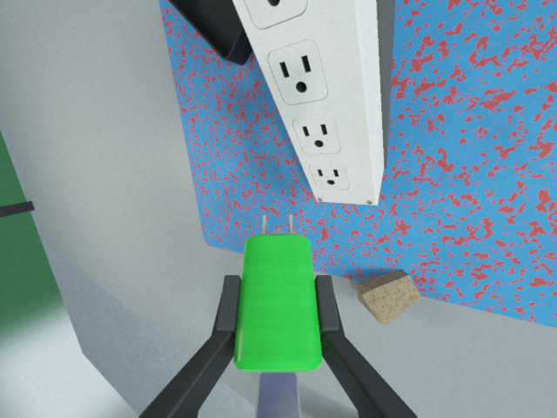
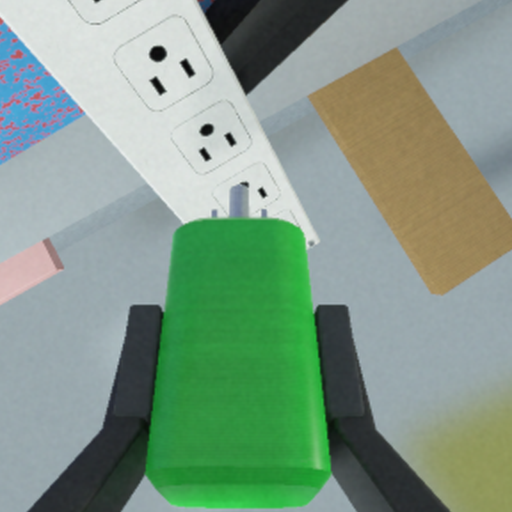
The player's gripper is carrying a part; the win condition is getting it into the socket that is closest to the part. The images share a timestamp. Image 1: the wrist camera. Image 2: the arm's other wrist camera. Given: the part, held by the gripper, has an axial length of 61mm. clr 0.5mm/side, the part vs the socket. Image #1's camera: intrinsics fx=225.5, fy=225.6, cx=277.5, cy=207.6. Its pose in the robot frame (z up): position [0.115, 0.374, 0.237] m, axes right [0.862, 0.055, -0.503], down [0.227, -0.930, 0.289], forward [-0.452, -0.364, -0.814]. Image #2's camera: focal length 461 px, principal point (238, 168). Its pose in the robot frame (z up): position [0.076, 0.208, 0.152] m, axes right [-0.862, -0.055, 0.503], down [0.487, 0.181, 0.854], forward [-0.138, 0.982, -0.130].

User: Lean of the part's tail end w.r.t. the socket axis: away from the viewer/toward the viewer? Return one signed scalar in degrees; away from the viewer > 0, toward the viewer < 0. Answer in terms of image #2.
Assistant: +1

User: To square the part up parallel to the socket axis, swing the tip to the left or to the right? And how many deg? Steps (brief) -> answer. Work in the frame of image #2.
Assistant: Tip at (239, 203)
50 mm back along its center line: (238, 421)
If it were straight, that would be at (337, 391)
The difference has a component of 103.2 px to the left
At about 5.58 px/mm, that's 103.2 / 5.58 = 18.5 mm
Its tail end leans asin(18.5 / 50) = 22° that way, so its tip points to the right
Answer: 22° left

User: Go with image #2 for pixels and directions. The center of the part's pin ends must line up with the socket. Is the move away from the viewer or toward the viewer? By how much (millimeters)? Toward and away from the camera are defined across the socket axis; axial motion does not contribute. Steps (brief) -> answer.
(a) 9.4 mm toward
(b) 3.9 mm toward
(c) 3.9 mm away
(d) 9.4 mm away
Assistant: Image #2: tip at (239, 203), socket at (166, 66)
Image #1: tip at (277, 223), socket at (316, 136)
Let g be the gap along the axis, d the offset away from image #2's camera, and s the offset to the right in image #2
s ≈ 0.6 mm
In image #2 it looks 38.3 mm out along the axis: 0.49 g + 0.87 d = 38.3
In image #1 it looks 46.1 mm out along the axis: 0.68 g - 0.66 d + 0.34 s = 46.1
Solving: g = 71.3 mm, d = 3.9 mm
Answer: b

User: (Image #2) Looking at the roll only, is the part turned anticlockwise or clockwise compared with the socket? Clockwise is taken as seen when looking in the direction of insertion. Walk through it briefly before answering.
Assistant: Across its tip, its midline runs from (211, 203) to (267, 203)
Matched to the socket, that would run from (214, 209) to (265, 197)
So it's rolled about 22° clockwise
Answer: Clockwise
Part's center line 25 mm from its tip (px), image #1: (277, 270)
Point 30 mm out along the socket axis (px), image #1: (303, 169)
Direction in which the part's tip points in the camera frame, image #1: [0.00, -0.79, 0.61]
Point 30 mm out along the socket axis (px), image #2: (188, 110)
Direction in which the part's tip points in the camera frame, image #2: [0.00, -0.75, 0.66]
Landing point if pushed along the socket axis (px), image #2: (171, 73)
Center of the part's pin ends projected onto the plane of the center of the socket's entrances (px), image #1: (315, 132)

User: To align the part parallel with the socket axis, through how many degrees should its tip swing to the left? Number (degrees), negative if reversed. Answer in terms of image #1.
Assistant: -19

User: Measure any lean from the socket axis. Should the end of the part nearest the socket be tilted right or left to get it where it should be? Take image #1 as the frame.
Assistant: right

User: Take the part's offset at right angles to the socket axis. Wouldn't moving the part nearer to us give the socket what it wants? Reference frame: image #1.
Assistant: No

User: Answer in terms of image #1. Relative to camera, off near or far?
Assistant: Near
